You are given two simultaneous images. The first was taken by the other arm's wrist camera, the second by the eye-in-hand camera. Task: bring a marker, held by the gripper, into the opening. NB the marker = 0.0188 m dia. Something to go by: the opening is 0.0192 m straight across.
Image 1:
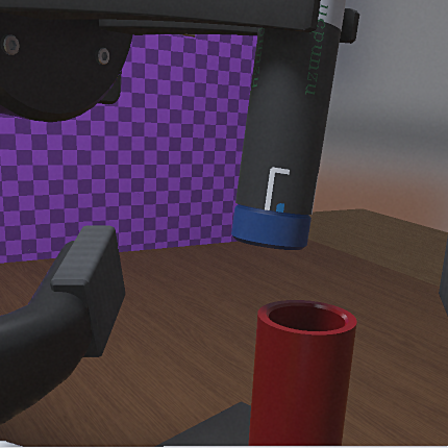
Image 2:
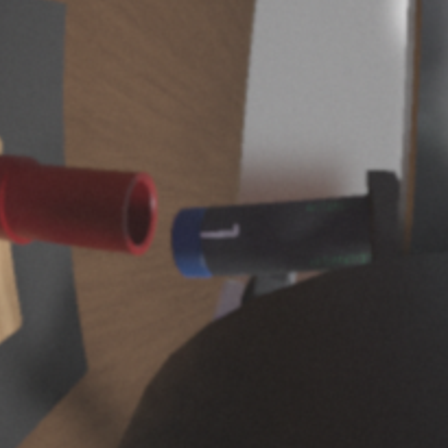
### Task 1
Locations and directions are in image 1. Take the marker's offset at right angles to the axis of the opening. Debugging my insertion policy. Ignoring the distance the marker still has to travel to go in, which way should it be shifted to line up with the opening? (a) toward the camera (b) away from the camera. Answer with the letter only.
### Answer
a
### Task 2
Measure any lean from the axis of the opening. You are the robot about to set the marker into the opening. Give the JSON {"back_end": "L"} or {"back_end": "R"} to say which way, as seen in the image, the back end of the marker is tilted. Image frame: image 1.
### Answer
{"back_end": "R"}
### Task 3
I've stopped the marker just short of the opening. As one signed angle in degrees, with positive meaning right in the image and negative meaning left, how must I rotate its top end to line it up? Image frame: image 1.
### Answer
-3.8°
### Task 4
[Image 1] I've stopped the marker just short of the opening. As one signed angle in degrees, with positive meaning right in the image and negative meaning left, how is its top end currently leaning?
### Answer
3.8°
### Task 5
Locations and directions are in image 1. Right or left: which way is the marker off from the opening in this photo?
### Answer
It's off to the left.
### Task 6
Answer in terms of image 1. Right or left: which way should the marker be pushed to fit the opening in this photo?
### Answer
It should be pushed to the right.
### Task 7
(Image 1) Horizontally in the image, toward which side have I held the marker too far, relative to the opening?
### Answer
The left.
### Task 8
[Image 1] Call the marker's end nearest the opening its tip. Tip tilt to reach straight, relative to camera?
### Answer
6.6° away from the camera.
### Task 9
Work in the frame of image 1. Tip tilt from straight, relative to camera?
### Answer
6.6° toward the camera.
